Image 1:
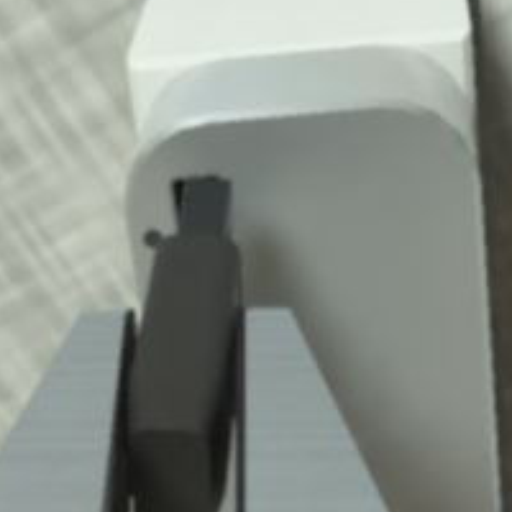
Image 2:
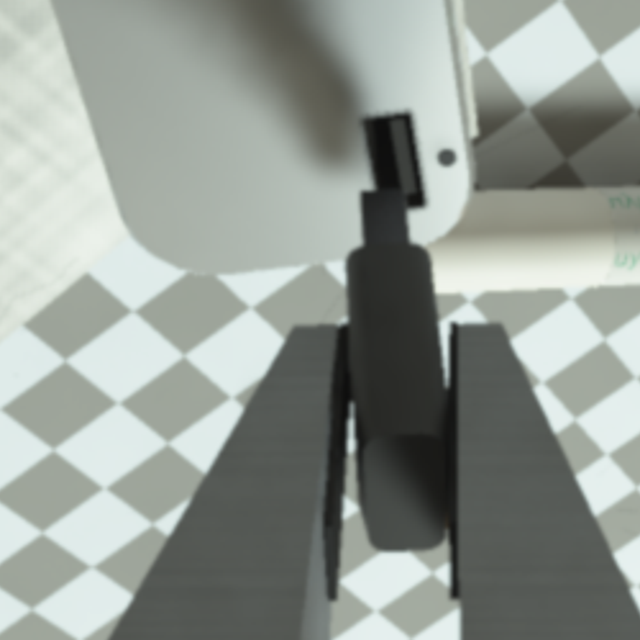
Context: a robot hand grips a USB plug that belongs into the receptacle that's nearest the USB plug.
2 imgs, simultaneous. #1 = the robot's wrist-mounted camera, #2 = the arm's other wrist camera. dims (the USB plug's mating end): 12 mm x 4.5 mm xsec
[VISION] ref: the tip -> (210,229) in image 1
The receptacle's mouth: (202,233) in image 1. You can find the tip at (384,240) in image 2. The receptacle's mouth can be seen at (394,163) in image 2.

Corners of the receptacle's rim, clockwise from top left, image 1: (171,179), (219,175), (233,285), (186,289)
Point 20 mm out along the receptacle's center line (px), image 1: (186,318)
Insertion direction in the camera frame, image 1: [0.06, -0.47, 0.88]
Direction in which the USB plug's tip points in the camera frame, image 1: [0.07, -0.60, 0.79]
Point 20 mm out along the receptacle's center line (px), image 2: (403,300)
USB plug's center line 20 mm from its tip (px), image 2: (394,357)
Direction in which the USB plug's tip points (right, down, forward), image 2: [-0.07, -0.59, 0.80]
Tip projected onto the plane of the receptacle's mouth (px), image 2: (381,192)
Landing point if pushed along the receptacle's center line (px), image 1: (216,200)
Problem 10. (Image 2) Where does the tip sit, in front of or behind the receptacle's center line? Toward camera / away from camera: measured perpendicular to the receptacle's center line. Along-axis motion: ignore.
Behind
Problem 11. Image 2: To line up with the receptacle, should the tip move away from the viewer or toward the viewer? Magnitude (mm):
3.7 mm toward
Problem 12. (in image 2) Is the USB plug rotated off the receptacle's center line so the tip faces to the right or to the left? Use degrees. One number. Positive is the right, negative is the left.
-1
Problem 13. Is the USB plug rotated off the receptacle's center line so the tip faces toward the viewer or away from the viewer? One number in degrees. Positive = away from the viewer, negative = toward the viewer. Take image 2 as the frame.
9
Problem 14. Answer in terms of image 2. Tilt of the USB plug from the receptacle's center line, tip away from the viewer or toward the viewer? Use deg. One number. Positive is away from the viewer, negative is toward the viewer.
9
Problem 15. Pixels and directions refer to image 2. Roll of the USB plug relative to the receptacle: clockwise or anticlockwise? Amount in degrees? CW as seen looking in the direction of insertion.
6° clockwise
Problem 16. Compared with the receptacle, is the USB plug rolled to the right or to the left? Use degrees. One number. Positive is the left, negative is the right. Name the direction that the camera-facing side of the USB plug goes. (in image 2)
-6
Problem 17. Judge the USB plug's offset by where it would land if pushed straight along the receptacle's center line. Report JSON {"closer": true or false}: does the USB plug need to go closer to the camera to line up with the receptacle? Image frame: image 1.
{"closer": false}
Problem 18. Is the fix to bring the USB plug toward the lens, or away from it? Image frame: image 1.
Away from the lens, 3.9 mm.
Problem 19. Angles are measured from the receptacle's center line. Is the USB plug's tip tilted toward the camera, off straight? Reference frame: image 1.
Yes.
